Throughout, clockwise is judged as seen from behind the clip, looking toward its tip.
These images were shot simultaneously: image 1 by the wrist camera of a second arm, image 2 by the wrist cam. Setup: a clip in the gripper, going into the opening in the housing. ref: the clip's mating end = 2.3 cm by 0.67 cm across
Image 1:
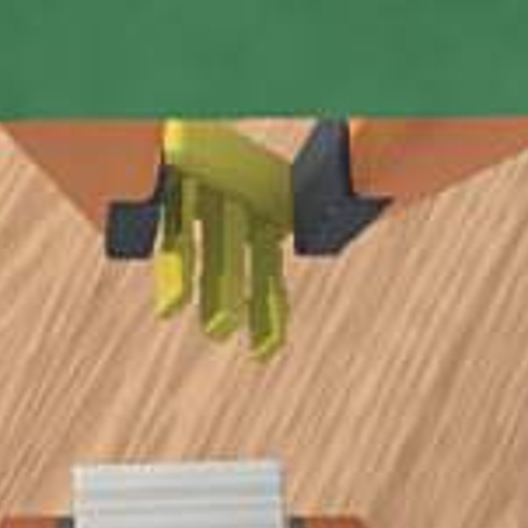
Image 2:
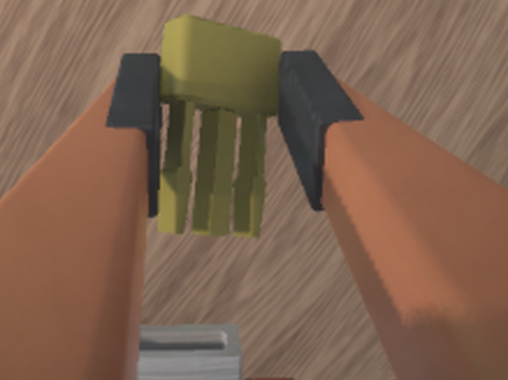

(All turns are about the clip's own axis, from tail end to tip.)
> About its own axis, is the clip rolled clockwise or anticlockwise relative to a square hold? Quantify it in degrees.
32° anticlockwise
